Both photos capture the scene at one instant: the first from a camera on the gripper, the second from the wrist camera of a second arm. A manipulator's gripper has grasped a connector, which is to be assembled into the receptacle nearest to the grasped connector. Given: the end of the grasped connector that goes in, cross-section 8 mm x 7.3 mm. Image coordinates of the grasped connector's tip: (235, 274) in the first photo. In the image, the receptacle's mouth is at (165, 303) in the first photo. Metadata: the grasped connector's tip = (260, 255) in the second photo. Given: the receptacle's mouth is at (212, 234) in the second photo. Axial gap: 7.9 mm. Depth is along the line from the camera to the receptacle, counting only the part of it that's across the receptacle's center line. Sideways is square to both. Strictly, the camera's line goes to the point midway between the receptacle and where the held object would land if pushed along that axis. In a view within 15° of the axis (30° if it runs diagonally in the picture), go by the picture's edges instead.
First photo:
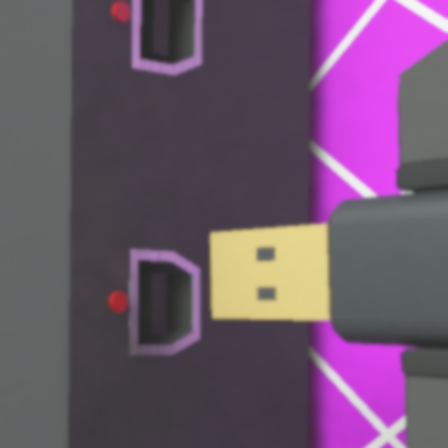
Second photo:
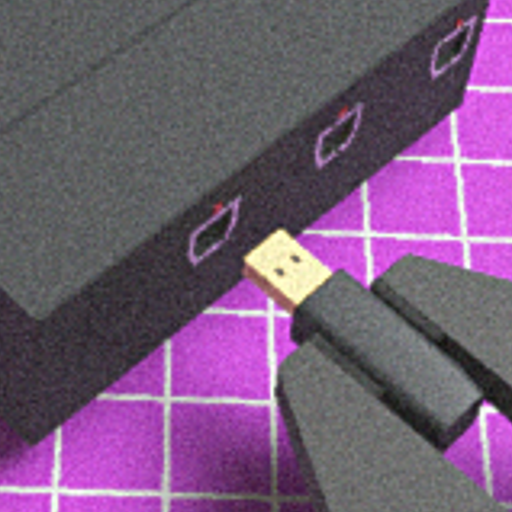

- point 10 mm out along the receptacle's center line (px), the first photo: (254, 303)
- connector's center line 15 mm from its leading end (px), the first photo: (405, 269)
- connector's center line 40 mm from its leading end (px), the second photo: (450, 418)
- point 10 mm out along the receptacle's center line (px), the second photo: (257, 272)
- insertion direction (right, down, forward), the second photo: [-0.71, -0.56, 0.41]
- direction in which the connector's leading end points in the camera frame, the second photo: [-0.71, -0.56, 0.41]
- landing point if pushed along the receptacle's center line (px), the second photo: (224, 225)
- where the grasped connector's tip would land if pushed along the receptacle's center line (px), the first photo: (166, 276)
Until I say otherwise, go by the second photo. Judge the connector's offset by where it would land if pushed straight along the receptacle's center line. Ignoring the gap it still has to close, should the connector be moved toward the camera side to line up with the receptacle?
Yes
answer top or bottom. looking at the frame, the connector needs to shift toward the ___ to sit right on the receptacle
bottom
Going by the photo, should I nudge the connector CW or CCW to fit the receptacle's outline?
Nudge it 3° CW.
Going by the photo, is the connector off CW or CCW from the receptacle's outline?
It's off 3° CCW.
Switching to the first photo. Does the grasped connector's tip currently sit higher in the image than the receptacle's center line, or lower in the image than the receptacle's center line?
higher
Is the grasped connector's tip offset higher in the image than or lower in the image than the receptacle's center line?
higher
